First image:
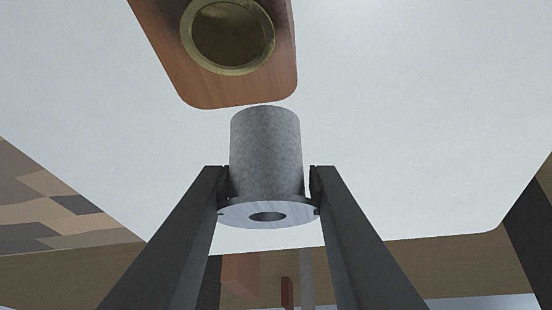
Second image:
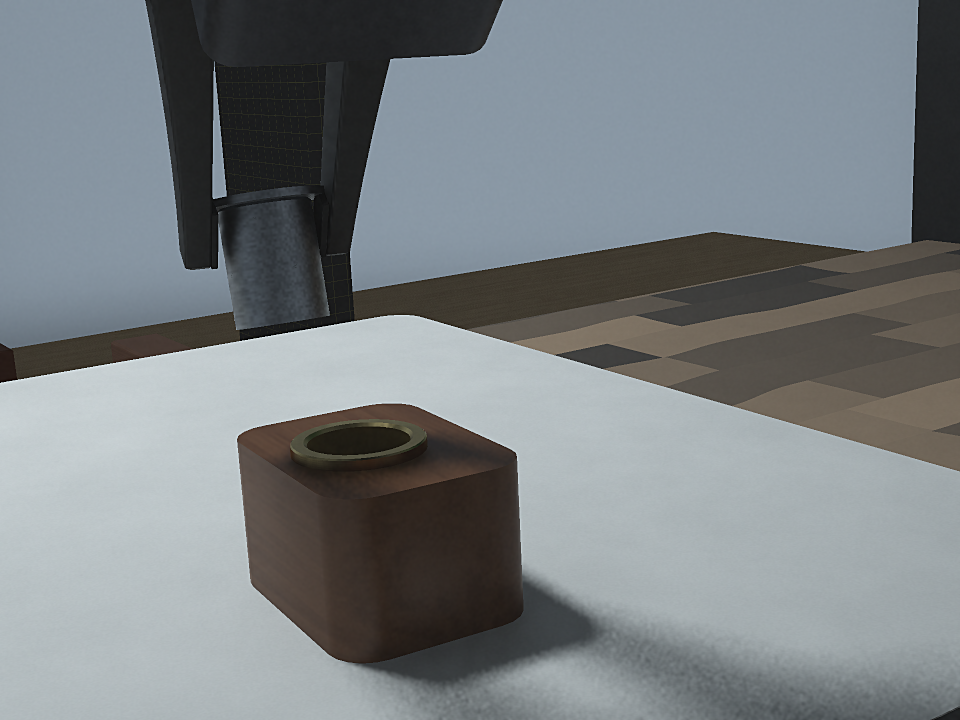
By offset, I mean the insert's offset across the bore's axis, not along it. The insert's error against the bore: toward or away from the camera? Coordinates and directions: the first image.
Away
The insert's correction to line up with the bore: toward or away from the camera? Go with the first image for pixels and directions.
Toward
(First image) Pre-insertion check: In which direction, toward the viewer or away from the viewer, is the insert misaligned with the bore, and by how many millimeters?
Away from the viewer, 12.2 mm
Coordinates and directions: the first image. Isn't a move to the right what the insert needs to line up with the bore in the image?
No
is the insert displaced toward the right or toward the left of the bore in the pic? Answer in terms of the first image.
toward the right
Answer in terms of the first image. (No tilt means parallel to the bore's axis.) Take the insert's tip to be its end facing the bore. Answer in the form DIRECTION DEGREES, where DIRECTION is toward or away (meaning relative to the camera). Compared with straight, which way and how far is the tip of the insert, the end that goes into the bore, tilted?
toward 11
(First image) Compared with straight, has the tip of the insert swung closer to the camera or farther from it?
closer
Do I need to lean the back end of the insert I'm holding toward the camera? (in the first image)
Yes.
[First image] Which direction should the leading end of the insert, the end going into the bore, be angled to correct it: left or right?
right
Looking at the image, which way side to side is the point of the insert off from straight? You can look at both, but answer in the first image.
Left
